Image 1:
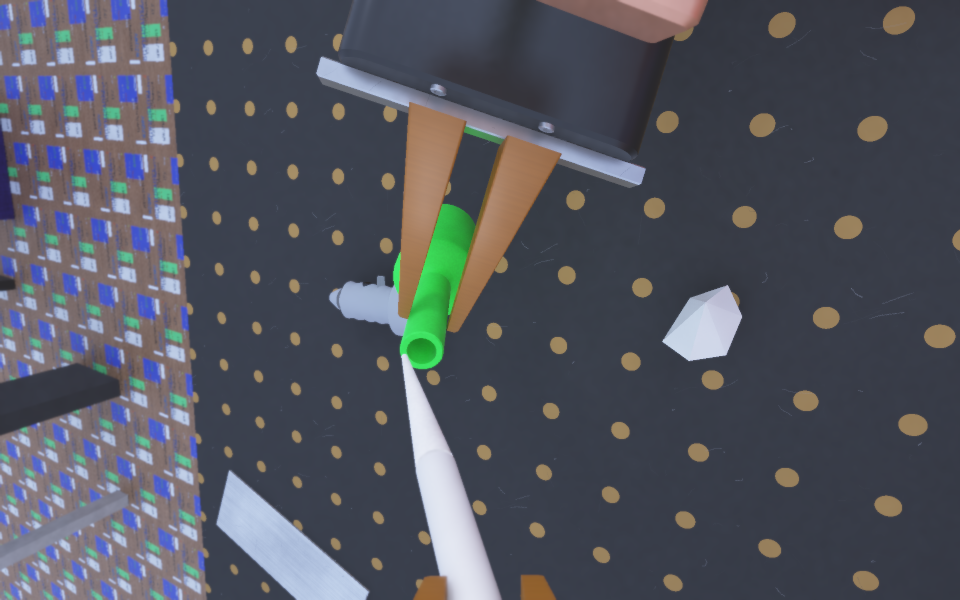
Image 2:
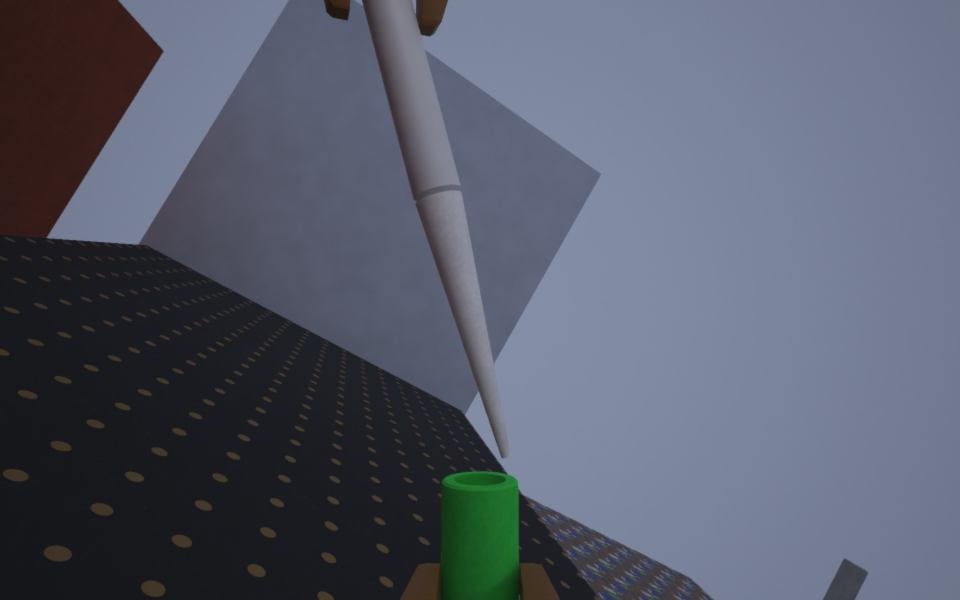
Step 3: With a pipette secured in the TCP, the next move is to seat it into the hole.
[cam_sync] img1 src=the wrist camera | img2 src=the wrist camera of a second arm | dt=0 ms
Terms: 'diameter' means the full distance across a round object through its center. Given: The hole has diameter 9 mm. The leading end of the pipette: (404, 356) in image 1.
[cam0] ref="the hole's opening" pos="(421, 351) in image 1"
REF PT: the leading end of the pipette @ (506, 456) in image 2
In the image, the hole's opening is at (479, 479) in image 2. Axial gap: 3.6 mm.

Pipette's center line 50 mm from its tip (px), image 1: (438, 474)
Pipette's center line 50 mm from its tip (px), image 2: (434, 180)
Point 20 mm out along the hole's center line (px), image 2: (479, 361)
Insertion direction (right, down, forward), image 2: [0.00, 0.99, -0.11]
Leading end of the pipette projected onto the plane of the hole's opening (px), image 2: (506, 477)
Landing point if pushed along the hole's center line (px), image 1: (405, 350)
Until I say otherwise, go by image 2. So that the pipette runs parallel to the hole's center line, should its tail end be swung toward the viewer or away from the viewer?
Away
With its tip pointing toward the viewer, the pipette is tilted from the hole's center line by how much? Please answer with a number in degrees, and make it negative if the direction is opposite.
-5
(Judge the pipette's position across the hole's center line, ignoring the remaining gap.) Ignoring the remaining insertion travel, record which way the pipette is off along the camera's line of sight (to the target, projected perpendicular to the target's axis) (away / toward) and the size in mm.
Away, 1.3 mm
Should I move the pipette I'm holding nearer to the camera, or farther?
I should move it nearer.
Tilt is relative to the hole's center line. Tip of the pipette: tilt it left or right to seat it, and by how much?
Left by 15°
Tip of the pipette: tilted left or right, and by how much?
Right by 15°
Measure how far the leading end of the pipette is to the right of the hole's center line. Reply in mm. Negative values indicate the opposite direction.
4.5
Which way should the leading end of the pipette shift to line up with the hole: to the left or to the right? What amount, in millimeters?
Left, 4.5 mm
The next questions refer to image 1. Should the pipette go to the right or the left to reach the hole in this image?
The right
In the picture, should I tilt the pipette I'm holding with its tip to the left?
No
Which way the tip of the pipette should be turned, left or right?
It should be turned to the right.
